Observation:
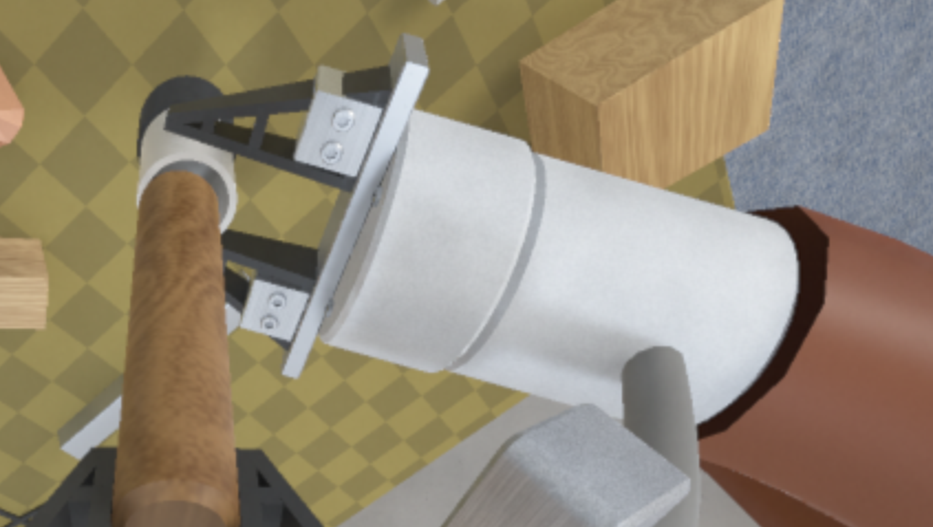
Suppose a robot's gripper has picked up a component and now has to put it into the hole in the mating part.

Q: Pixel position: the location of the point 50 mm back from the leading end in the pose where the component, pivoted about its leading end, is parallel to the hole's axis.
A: x=177, y=329
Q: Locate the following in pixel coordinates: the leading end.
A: x=178, y=205
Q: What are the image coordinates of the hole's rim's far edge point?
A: x=186, y=240
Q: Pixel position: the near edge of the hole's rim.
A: x=187, y=159
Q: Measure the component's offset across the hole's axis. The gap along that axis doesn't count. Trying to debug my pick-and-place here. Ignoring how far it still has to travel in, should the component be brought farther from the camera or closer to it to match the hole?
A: Farther
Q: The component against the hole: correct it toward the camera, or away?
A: away
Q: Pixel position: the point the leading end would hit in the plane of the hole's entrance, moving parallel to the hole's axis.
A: x=178, y=168
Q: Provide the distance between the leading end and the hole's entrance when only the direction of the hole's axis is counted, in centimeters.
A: 2.00 cm
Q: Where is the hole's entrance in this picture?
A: x=186, y=201
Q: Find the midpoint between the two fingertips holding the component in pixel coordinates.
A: x=176, y=461
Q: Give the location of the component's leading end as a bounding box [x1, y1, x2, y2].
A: [147, 175, 209, 234]
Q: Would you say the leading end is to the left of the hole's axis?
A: yes
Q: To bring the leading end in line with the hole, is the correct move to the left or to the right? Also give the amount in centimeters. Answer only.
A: right, 0.21 cm
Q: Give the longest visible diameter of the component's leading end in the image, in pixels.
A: 63 px
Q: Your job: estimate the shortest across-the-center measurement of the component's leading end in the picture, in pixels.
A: 59 px
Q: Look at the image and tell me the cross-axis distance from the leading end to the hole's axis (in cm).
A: 0.93 cm
